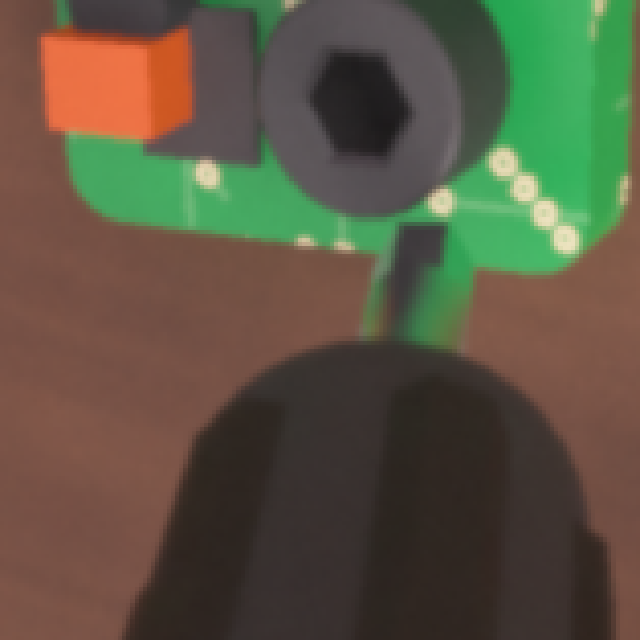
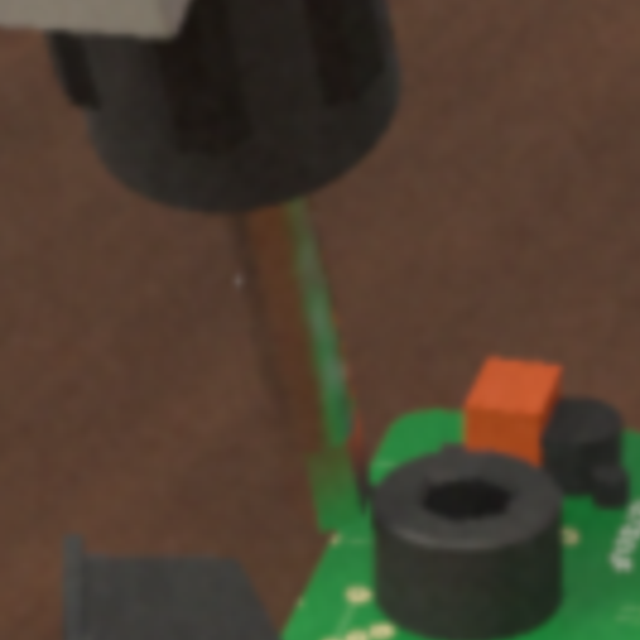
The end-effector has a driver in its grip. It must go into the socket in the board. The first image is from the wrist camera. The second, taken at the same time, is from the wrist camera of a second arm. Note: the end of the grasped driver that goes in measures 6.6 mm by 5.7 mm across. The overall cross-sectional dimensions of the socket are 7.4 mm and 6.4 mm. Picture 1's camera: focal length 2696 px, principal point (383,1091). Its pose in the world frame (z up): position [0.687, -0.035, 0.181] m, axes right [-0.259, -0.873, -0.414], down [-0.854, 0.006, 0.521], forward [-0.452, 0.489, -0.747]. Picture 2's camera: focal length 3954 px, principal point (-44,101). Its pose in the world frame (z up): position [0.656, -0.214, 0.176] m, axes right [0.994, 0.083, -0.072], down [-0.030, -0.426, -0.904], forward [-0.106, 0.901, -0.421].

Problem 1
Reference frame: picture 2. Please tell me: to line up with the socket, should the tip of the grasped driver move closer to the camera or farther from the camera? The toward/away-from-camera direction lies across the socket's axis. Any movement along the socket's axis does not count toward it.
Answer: Farther

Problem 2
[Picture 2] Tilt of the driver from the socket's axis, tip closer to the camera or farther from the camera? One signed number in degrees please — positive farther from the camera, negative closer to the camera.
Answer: 20

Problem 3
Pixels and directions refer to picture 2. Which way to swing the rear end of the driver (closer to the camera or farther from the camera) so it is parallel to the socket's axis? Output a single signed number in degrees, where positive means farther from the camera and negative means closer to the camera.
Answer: 20

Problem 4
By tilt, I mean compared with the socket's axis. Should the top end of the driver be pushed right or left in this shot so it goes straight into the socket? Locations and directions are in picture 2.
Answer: Right.

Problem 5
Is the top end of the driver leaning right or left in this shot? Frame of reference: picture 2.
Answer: Left.

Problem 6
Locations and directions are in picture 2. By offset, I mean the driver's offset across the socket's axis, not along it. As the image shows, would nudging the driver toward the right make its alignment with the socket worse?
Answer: No
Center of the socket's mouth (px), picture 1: (354,107)
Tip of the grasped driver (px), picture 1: (425,262)
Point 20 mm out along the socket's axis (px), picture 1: (214,191)
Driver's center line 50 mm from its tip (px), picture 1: (375,583)
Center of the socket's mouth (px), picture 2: (466,494)
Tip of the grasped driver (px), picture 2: (332,502)
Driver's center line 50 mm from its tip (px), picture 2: (231,43)
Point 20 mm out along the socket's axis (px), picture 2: (461,265)
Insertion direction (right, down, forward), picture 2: [0.07, 0.90, 0.42]
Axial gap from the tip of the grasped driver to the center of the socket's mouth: 0.12 cm
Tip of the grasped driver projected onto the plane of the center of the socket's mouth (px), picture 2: (332,515)
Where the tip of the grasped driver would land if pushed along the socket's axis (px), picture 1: (432,257)

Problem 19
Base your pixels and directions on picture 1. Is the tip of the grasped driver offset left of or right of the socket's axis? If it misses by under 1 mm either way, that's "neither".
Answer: Right

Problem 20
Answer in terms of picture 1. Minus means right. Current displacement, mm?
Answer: -5.6 mm
